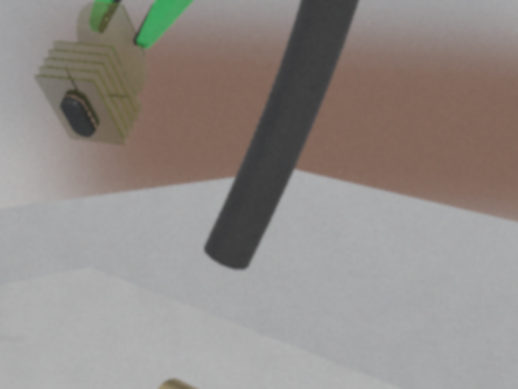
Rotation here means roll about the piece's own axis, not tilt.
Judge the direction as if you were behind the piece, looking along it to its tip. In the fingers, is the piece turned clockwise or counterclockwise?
clockwise
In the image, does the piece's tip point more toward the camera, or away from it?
toward
